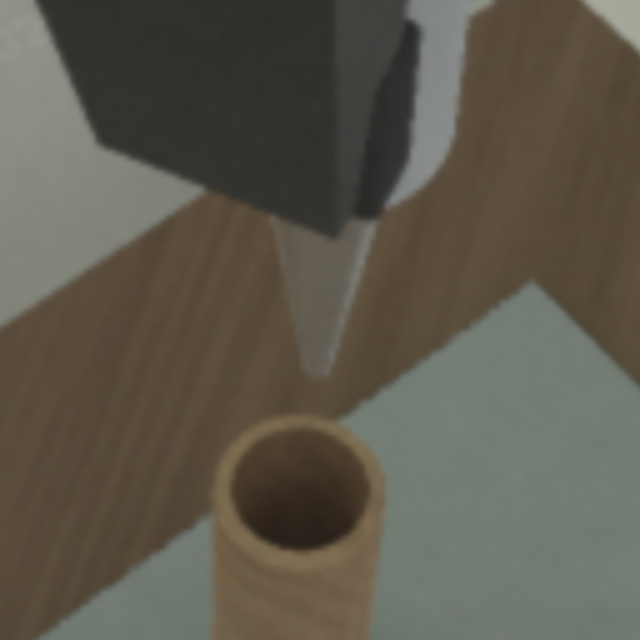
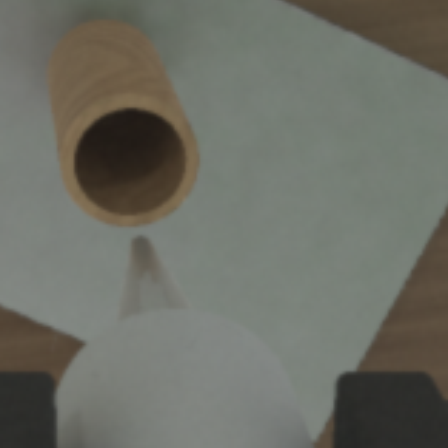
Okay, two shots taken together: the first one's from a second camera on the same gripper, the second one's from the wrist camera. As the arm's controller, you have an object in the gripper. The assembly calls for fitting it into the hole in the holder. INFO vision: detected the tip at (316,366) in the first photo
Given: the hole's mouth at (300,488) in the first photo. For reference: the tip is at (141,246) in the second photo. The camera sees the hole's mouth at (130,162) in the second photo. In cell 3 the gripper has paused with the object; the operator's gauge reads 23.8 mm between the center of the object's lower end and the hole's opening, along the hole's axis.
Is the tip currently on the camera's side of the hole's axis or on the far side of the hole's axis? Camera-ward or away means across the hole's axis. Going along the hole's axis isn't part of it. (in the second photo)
far side
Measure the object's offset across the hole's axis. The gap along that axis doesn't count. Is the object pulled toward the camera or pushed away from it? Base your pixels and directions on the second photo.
pushed
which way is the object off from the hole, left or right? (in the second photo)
left
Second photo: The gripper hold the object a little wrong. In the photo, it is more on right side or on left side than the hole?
Left side
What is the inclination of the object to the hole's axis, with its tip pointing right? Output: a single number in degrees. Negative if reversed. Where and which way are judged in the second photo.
+2
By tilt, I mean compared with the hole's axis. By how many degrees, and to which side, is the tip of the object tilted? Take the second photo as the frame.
2° to the right
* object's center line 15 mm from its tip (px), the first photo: (321,272)
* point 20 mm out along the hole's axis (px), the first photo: (307,375)
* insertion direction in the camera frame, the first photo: [-0.05, 0.59, 0.81]
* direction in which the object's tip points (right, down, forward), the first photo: [-0.04, 0.57, 0.82]
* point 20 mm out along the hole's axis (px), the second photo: (147,222)
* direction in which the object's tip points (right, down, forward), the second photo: [0.00, -0.21, 0.98]
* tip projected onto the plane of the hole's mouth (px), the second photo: (120,171)
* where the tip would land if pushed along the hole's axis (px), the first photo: (306,502)
